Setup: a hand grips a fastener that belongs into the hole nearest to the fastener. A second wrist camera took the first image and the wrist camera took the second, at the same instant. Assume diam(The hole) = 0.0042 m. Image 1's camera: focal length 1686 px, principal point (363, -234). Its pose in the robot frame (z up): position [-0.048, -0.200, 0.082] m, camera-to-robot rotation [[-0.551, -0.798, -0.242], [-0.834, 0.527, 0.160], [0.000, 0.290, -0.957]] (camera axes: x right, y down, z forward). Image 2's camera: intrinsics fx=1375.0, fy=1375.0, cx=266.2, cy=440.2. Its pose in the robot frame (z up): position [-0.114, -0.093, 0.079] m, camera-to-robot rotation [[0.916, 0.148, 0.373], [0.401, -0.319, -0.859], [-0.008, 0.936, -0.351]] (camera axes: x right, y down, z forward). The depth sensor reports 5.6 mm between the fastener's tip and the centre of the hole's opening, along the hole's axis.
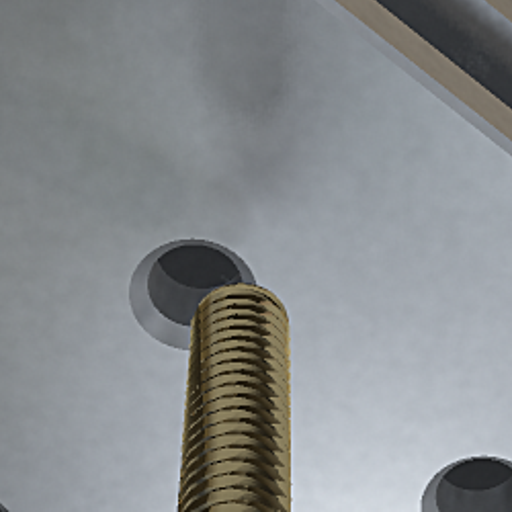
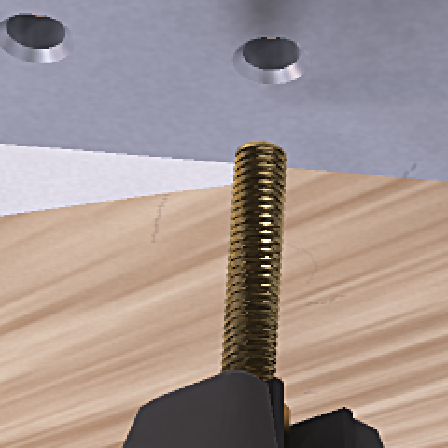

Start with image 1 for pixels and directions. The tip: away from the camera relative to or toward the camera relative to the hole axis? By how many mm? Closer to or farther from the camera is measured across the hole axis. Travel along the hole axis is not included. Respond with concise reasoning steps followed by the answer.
Image 1: tip at (240, 322), hole at (193, 295)
Image 2: tip at (260, 153), hole at (271, 61)
Let g be the gap along the axis, d the offset away from image 1's camera, and s the offset to the right in image 1
s ≈ 2.1 mm
In image 1 it looks 0.8 mm out along the axis: 0.57 g + 0.82 d - 0.02 s = 0.8
In image 2 it looks 6.6 mm out along the axis: 0.81 g - 0.53 d + 0.25 s = 6.6
Solving: g = 5.6 mm, d = -2.9 mm
Answer: 2.9 mm toward
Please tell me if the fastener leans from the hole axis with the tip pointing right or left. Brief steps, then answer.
Tip at (240, 322)
10 mm back along its center line: (234, 498)
If it were straight, that would be at (220, 498)
The difference has a component of 13.9 px right
At about 29.04 px/mm, that's 13.9 / 29.04 = 0.5 mm
Its back end leans asin(0.5 / 10) = 3° that way, so its tip points left
Answer: left
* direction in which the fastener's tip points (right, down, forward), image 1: [-0.05, -0.29, 0.96]
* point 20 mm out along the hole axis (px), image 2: (269, 307)
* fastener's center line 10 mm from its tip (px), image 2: (254, 275)
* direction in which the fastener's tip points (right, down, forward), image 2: [0.05, -0.94, 0.33]
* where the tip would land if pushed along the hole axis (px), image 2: (261, 89)
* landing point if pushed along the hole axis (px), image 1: (249, 244)
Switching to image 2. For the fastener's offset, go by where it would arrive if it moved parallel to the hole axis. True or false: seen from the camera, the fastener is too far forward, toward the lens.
False
